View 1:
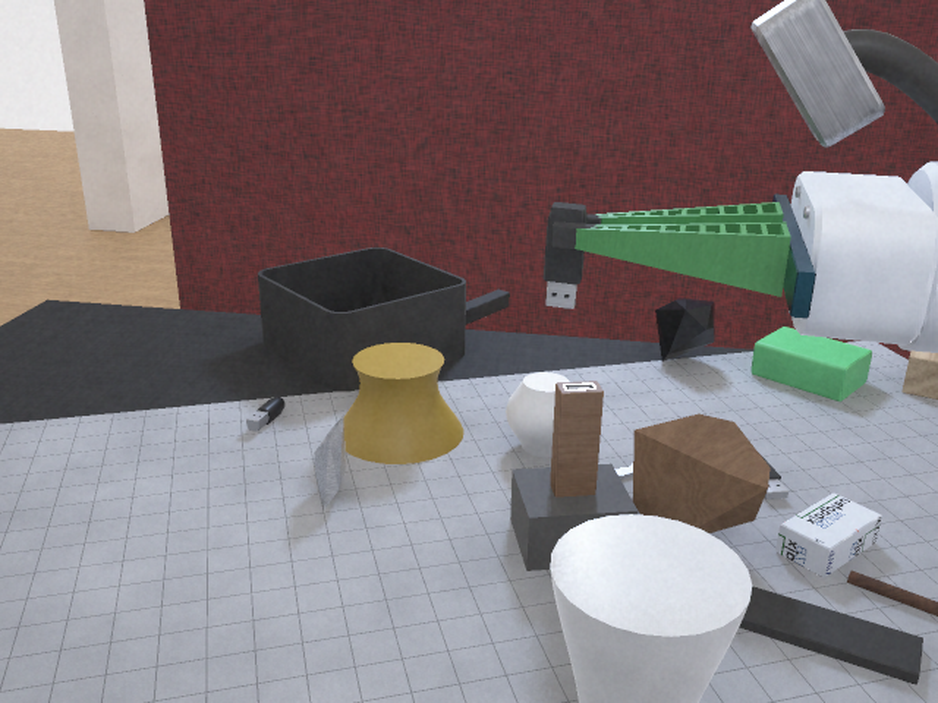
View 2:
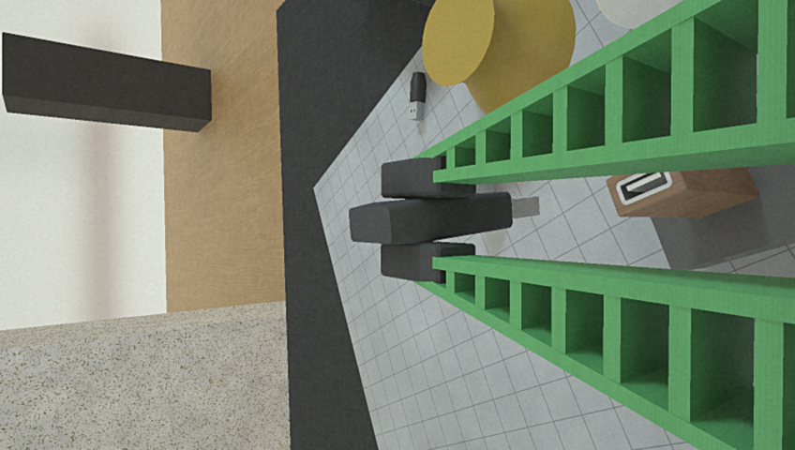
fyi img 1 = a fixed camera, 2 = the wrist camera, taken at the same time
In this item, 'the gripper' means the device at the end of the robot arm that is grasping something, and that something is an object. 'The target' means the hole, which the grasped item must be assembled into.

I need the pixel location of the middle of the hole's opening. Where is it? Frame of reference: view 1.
(579, 386)

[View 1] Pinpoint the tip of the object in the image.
(560, 305)

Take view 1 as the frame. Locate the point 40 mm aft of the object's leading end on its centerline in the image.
(567, 216)

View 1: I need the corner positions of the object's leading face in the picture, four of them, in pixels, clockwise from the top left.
(547, 301), (575, 304), (573, 309), (545, 305)

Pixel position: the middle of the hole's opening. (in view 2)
(642, 184)

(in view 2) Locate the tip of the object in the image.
(518, 206)

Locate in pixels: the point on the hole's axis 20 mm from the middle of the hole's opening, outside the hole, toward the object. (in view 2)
(602, 180)

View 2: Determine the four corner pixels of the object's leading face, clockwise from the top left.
(498, 197), (539, 195), (540, 215), (499, 215)

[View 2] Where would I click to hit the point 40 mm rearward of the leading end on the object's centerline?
(387, 222)

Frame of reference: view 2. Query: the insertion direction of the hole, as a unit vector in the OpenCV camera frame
[0.81, 0.00, 0.59]

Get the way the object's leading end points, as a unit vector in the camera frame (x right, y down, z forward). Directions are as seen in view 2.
[0.78, -0.10, 0.62]

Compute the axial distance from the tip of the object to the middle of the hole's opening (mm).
40 mm

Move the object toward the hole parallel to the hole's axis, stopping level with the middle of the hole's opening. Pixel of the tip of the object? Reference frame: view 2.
(608, 208)

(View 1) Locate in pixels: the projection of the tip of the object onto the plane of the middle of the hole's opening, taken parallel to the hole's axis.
(555, 390)

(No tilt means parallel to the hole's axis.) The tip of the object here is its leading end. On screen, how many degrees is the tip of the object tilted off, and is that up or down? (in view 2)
5.5°, up

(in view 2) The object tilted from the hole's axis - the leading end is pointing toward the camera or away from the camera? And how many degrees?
Away, 2.8°

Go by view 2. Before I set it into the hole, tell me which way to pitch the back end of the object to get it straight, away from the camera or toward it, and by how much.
Away from the camera by 2.8°

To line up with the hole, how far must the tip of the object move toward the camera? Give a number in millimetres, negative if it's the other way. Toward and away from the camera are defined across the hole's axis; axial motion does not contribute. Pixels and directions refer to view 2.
+9

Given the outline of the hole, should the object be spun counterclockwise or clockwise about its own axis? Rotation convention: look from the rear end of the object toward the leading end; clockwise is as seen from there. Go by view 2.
Counterclockwise

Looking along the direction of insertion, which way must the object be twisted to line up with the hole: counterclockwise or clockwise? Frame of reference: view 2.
counterclockwise

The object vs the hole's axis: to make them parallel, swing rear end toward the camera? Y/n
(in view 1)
No

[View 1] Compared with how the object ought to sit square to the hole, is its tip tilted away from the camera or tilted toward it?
Away from the camera
